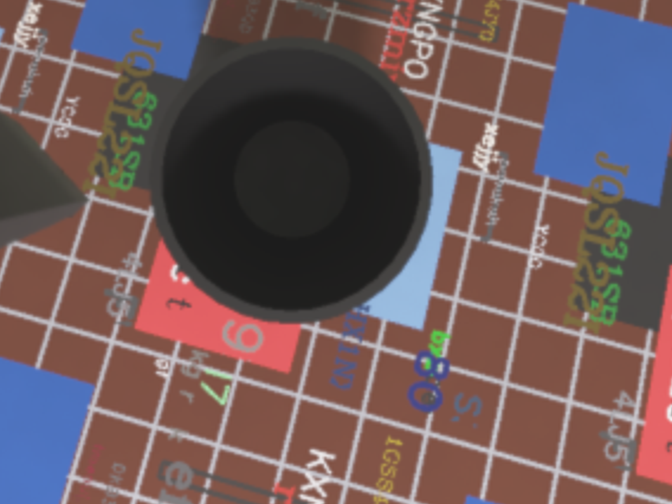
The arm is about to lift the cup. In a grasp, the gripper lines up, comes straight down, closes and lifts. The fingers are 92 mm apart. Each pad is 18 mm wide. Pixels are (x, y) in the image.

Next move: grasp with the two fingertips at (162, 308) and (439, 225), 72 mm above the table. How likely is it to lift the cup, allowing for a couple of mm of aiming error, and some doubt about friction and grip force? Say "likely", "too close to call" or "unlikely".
too close to call
